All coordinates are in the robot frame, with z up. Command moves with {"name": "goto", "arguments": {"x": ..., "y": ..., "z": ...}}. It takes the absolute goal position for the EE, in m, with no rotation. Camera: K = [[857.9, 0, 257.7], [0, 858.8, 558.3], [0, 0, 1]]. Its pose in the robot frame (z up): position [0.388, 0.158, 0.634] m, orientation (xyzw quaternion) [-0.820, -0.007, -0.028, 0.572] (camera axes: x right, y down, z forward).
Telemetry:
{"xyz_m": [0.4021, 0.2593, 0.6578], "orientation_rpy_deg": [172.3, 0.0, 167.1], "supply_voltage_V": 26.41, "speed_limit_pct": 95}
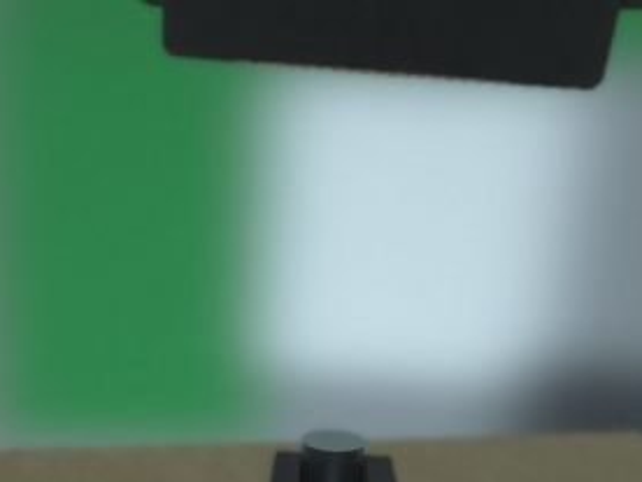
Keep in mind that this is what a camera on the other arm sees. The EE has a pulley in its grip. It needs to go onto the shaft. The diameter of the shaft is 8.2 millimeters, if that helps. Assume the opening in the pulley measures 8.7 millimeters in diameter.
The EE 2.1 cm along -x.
{"name": "goto", "arguments": {"x": 0.3811, "y": 0.2593, "z": 0.6578}}
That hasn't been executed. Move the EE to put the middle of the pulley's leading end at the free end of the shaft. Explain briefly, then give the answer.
Now at [0.4021, 0.2593, 0.6578]
Move by [-0.0007, 0.0049, -0.0403]
x: 0.4021 - 0.0007 = 0.4014
y: 0.2593 + 0.0049 = 0.2642
z: 0.6578 - 0.0403 = 0.6175
Answer: {"name": "goto", "arguments": {"x": 0.4014, "y": 0.2642, "z": 0.6175}}
